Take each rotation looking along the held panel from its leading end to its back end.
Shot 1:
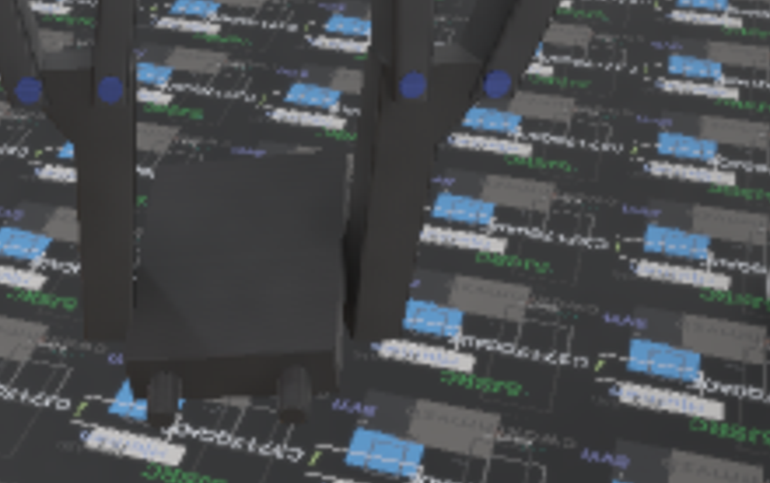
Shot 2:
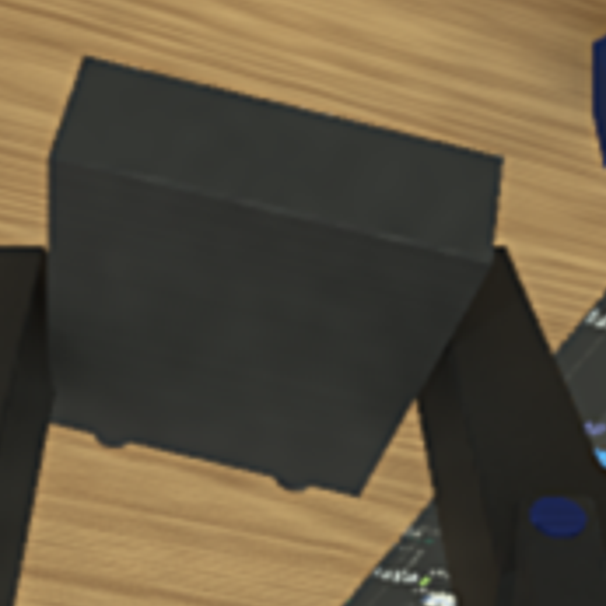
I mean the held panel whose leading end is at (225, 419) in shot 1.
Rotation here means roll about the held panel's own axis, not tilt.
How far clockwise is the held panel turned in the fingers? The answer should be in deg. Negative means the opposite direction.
-11
